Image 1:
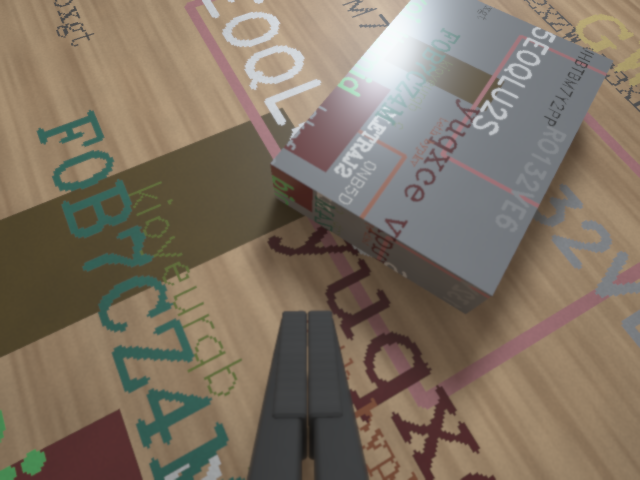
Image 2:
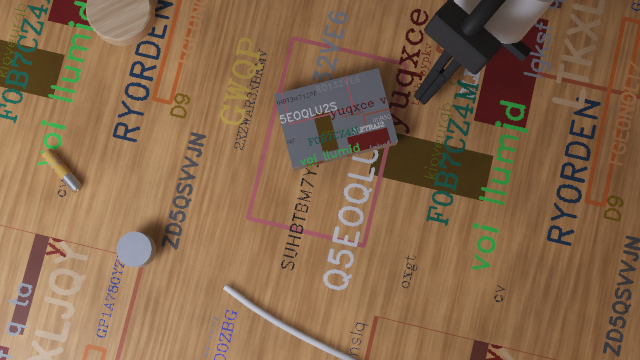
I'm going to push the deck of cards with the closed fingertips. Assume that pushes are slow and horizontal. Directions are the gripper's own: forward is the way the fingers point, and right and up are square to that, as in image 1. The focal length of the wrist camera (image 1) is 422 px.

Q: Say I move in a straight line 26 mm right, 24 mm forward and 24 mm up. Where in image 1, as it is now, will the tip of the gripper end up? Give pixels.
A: (395, 210)

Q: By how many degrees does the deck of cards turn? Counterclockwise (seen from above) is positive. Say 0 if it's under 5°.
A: 0
